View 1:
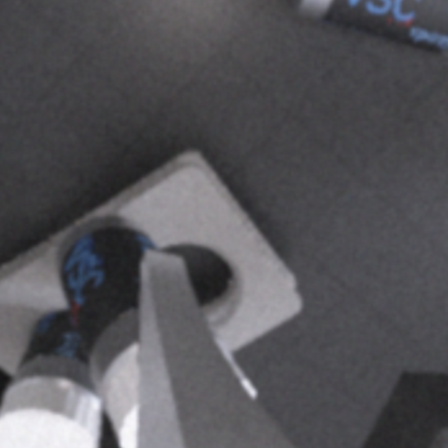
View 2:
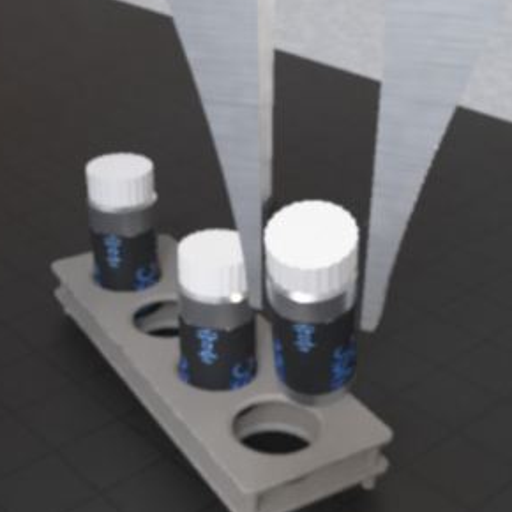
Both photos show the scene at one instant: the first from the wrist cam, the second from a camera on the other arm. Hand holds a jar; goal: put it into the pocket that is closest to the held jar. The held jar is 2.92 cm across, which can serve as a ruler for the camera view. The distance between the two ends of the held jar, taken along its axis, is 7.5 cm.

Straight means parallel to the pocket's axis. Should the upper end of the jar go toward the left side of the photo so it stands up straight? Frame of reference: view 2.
No

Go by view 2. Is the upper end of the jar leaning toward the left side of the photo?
Yes

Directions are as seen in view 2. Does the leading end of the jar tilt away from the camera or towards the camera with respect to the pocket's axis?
away

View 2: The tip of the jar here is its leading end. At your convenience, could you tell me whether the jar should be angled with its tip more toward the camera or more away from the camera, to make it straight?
Toward

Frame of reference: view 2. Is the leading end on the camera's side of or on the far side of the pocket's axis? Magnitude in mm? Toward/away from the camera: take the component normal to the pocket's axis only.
23.5 mm to the far side
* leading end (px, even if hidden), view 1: (104, 256)
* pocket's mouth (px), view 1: (185, 290)
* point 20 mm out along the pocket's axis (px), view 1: (184, 323)
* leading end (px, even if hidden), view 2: (315, 376)
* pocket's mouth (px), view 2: (275, 423)
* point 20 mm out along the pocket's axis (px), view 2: (278, 377)
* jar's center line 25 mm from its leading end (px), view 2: (314, 335)
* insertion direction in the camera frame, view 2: [0.01, 0.79, 0.61]
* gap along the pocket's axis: 4.5 mm
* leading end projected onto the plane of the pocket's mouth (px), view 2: (314, 386)
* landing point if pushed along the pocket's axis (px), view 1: (106, 250)
